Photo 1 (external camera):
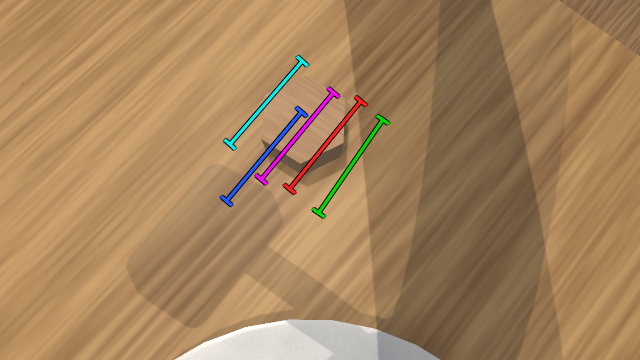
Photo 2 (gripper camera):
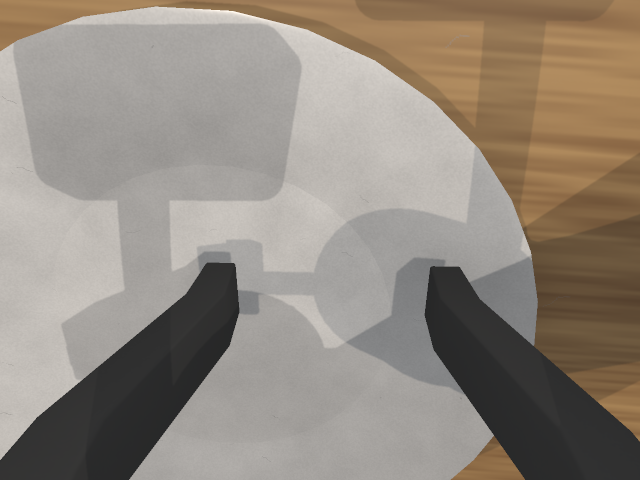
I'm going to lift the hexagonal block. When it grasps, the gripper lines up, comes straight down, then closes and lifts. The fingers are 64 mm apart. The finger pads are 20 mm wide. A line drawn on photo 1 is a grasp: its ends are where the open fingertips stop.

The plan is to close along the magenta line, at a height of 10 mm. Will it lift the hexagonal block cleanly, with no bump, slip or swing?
Yes
